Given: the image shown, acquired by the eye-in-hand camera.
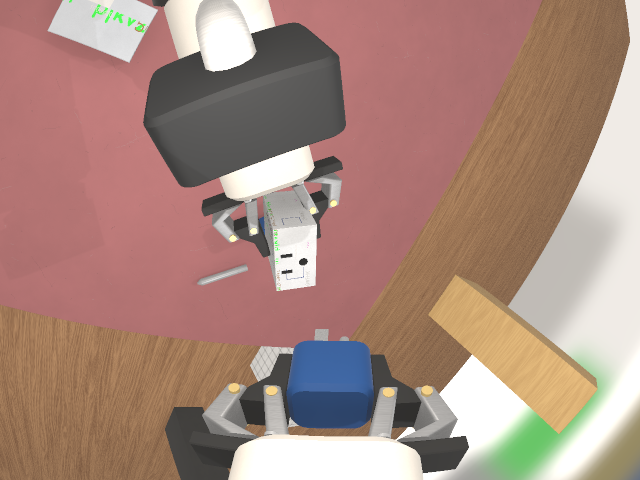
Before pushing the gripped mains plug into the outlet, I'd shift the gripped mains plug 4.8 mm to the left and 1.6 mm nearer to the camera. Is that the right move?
No. Swing the gripped mains plug's rear end 16° to the right and 11° further from the camera, pivoting on its tip. Roll it 2° clockwise, as seen from its rear end. Then make that move, and push it straight in.
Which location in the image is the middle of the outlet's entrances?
x=294, y=263
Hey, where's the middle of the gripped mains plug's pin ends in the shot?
x=332, y=339
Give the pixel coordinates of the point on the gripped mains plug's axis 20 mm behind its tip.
x=331, y=368
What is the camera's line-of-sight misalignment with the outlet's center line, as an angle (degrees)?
37
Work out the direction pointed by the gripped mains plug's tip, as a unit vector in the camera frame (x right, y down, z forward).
[0.05, -0.43, 0.90]
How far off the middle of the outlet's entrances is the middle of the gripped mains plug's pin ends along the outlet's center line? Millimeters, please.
68.4 mm
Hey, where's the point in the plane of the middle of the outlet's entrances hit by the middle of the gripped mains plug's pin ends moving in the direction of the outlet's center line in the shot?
x=302, y=262
